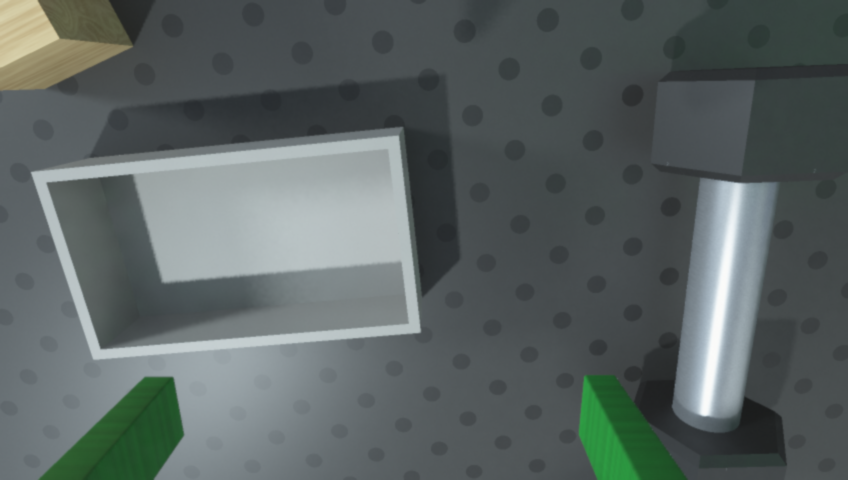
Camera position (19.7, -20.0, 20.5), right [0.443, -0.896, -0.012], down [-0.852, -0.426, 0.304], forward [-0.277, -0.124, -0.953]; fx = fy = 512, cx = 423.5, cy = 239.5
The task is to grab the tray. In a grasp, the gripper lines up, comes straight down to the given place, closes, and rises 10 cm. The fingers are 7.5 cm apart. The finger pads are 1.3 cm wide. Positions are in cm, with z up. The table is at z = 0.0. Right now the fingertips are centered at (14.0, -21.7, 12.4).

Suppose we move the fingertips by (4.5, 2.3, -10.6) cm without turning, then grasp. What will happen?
The fingers miss it, and close on air.

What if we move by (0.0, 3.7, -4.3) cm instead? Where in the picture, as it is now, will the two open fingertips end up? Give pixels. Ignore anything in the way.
(122, 249) and (411, 247)

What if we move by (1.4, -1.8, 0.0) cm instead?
(296, 384) and (707, 383)
